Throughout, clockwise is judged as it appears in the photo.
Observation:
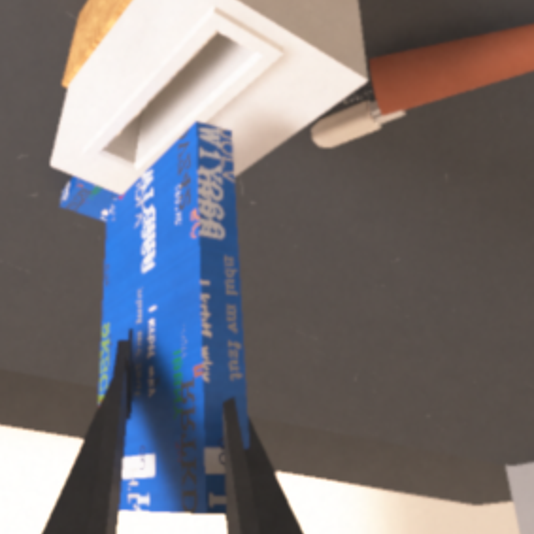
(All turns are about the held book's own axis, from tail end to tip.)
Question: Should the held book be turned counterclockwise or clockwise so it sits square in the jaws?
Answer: counterclockwise
